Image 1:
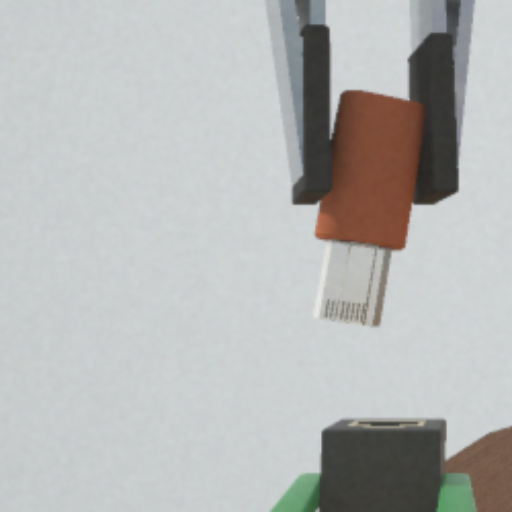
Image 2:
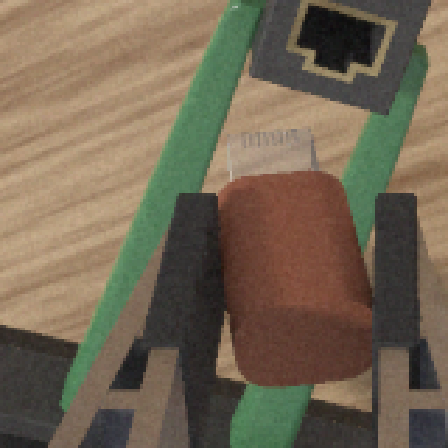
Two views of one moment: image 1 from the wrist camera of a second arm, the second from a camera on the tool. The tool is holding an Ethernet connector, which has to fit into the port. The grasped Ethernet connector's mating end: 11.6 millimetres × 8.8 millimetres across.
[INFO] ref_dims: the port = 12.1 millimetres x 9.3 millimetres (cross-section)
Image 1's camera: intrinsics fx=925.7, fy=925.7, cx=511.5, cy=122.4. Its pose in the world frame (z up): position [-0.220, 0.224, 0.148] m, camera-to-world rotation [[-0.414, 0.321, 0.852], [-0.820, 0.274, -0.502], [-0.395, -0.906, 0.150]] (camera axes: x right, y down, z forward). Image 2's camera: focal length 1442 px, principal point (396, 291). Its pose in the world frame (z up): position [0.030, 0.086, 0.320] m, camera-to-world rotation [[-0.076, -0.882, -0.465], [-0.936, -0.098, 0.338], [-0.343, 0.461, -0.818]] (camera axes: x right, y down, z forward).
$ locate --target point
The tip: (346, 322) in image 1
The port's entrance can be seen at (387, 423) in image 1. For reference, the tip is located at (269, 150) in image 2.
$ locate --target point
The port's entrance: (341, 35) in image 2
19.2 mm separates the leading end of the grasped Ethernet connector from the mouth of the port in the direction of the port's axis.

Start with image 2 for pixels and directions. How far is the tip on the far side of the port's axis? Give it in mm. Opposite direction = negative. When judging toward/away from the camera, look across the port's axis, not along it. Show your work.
Image 2: tip at (269, 150), port at (341, 35)
Image 1: tip at (346, 322), port at (387, 423)
Let g be the gap along the axis, d the offset away from image 2's camera, and s the offset to the right in image 2
s ≈ -10.3 mm
In image 2 it looks 15.4 mm out along the axis: 0.42 g + 0.91 d + 0.05 s = 15.4
In image 1 it looks 18.2 mm out along the axis: 1.0 g - 0.09 d + 0.02 s = 18.2
Solving: g = 19.2 mm, d = 8.6 mm
So: +8.6

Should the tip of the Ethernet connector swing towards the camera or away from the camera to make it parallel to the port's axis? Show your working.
If it were straight, the Ethernet connector would be seen about 29° from end-on
It's seen about 32° from end-on
Its tail end leans 32 - 29 = 3° away from the camera, so its tip points towards the camera
So: Away

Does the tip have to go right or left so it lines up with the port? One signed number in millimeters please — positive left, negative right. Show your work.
Tip at (269, 150), port at (341, 35)
Gap along the axis ≈ 19.2 mm
Pushed straight in, it lands at (271, 88)
Its miss has a component of 69.2 px left
Scale that way ≈ 6.72 px/mm
Offset = 69.2 / 6.72 = 10.3 mm
So: -10.3

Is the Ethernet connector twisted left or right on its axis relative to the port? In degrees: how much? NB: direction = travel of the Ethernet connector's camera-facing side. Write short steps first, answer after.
Across its tip, its midline runs from (227, 154) to (310, 147)
Matched to the port, that would run from (229, 142) to (308, 159)
So it's rolled about 19° left
So: 19° left

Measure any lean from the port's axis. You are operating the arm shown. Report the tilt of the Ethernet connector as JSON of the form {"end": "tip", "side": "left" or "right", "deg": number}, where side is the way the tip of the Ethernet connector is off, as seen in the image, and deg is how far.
{"end": "tip", "side": "left", "deg": 7}

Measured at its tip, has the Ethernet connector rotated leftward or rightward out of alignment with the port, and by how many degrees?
Leftward, 7°

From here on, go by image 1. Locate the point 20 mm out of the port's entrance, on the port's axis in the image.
(390, 319)

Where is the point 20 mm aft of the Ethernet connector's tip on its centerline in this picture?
(363, 218)

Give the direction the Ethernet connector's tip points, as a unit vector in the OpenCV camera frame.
[-0.13, 0.97, -0.23]

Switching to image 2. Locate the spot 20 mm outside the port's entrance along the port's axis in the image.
(344, 98)

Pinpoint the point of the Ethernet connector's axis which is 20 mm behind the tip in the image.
(285, 231)

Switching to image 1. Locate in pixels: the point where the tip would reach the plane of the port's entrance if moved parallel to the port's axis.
(341, 429)

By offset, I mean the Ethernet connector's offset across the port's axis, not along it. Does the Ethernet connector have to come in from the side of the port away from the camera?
No

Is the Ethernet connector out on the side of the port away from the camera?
No
